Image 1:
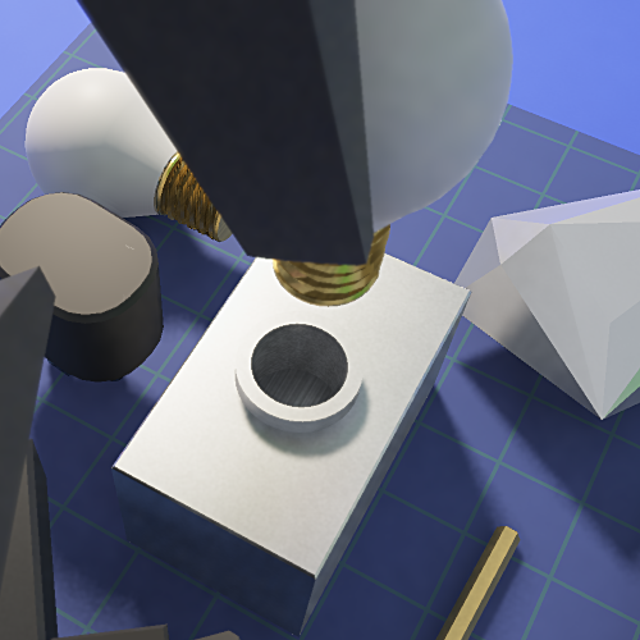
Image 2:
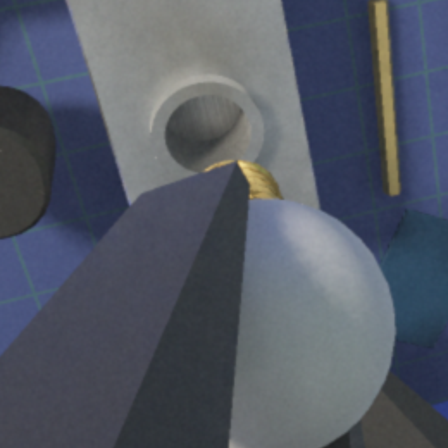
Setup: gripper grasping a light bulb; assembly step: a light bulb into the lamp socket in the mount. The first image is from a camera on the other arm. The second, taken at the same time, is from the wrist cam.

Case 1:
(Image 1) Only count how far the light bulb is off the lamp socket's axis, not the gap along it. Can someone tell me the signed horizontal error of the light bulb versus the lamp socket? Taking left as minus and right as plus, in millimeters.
+2 mm
